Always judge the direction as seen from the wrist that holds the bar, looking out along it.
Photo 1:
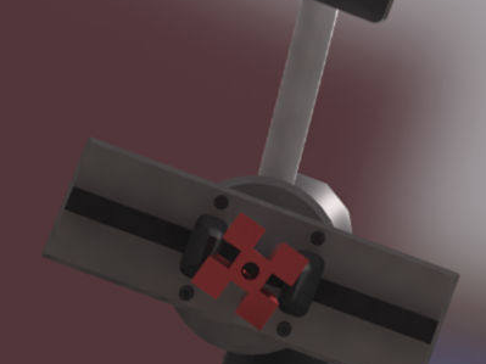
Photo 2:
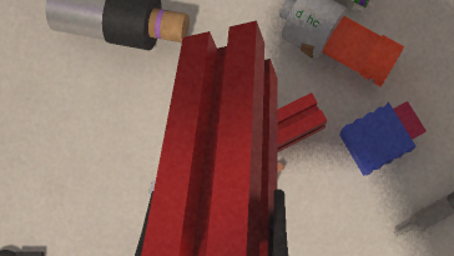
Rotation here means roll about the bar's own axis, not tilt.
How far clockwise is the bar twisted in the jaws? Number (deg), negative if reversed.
-15

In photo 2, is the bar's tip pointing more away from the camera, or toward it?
away

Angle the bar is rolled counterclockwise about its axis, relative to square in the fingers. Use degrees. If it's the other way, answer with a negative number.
+15
